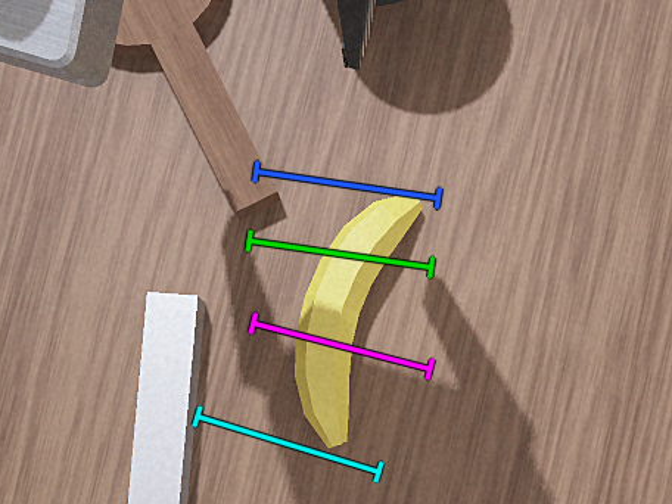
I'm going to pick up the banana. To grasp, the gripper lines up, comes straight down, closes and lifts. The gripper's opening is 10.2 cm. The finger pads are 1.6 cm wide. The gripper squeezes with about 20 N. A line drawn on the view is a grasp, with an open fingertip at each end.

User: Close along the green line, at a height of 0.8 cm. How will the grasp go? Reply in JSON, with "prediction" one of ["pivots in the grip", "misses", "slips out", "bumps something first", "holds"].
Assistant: {"prediction": "holds"}
